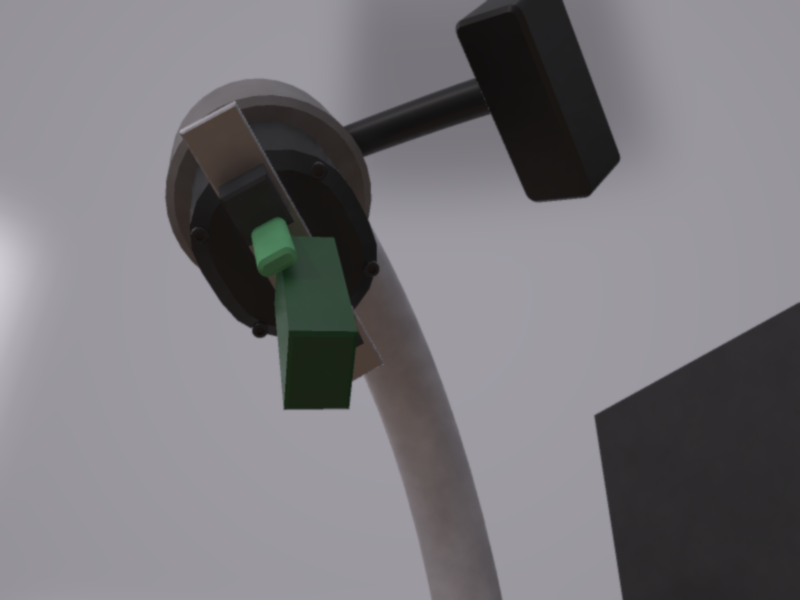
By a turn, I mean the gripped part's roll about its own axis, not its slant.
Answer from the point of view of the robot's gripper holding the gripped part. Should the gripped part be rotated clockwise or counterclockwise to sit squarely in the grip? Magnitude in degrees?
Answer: clockwise, 32°
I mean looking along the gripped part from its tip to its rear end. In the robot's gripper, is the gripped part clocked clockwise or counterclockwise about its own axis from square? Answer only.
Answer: clockwise
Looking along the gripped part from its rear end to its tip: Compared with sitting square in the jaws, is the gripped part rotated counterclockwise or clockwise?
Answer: counterclockwise
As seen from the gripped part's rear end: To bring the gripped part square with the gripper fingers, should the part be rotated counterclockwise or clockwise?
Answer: clockwise
